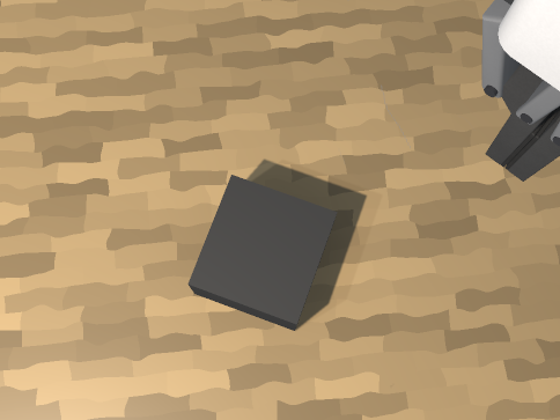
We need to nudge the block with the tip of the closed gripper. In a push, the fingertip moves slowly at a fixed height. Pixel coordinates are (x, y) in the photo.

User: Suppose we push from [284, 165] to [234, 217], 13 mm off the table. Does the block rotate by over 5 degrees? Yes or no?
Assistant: Yes
